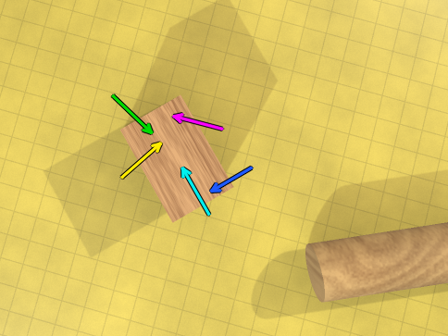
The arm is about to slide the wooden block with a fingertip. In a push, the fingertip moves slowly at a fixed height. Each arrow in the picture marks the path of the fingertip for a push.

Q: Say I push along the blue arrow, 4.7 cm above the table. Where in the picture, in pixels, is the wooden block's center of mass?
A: (175, 155)

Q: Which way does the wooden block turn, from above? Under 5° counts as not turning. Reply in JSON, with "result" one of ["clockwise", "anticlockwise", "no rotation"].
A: {"result": "clockwise"}
